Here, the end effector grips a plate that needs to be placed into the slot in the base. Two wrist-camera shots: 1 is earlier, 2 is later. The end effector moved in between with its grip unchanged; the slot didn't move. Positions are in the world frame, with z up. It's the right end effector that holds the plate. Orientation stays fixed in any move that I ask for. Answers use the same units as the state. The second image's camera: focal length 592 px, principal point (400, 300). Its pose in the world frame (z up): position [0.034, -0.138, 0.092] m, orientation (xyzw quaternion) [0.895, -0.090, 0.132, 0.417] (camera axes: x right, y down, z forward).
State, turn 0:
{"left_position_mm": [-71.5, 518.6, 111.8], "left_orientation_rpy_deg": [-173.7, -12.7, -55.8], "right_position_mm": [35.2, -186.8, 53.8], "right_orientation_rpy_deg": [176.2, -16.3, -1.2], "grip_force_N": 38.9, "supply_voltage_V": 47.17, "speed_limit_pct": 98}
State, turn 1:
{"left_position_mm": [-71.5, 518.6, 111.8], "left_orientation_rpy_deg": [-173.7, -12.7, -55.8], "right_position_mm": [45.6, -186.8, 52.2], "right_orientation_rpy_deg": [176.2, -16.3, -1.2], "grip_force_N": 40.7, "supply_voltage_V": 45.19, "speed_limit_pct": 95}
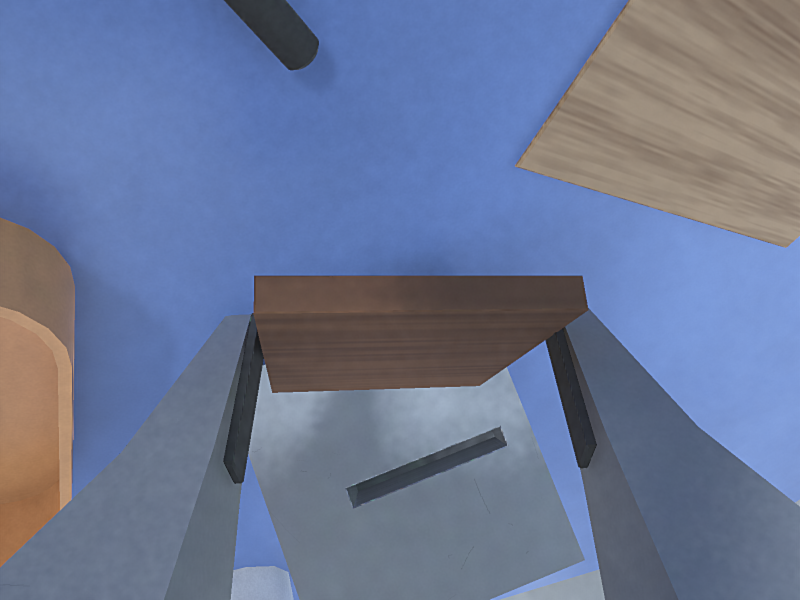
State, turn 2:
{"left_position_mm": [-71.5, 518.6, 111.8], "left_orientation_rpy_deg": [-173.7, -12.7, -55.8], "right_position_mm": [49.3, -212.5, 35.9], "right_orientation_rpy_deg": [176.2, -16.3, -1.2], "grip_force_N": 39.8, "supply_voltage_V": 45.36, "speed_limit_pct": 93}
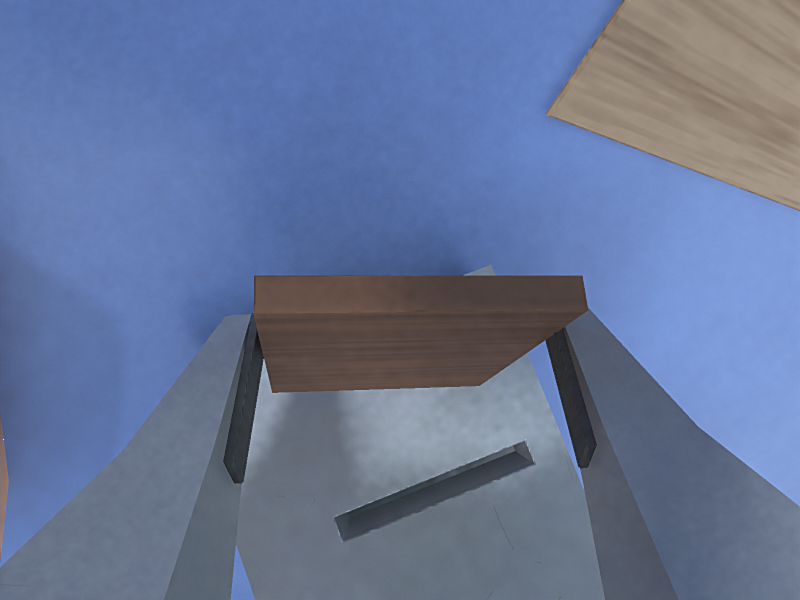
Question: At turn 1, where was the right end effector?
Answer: [45.6, -186.8, 52.2]

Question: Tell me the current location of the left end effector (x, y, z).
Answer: [-71.5, 518.6, 111.8]
